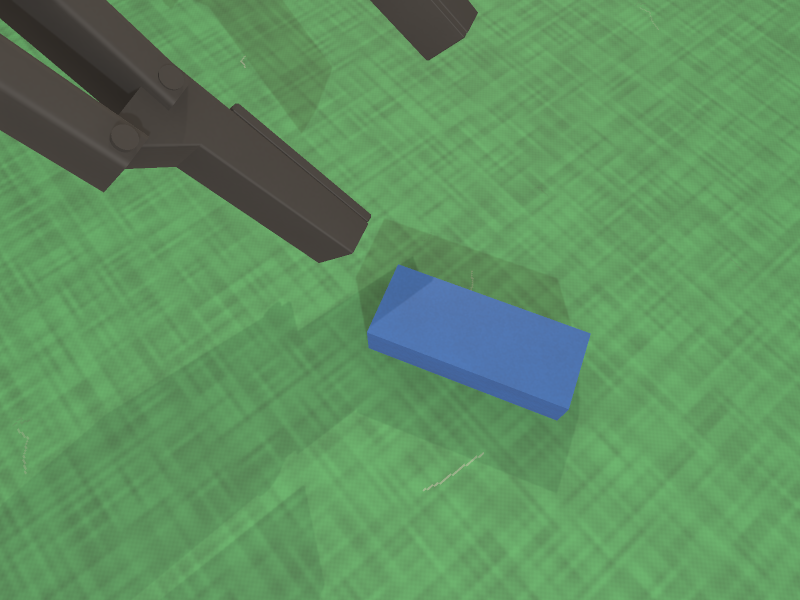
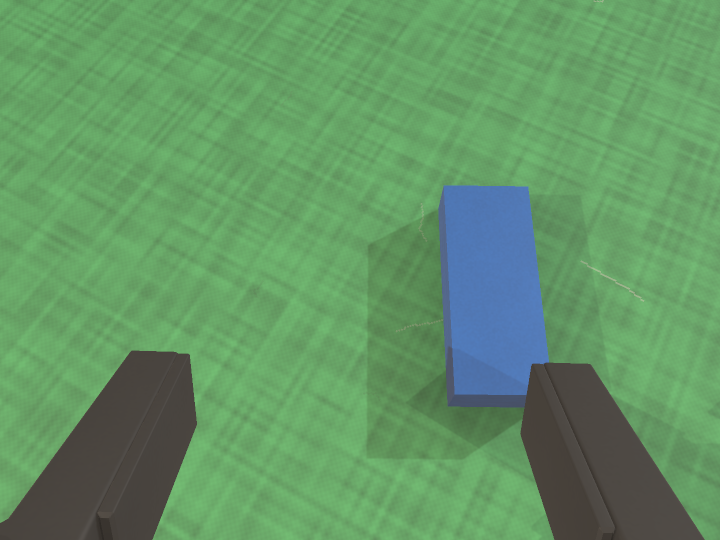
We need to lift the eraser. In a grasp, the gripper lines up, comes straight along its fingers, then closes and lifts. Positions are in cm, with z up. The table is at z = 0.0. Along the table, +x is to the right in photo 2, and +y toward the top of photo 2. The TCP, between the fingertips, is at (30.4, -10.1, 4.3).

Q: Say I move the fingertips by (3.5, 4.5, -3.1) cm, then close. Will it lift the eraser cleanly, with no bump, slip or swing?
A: Yes
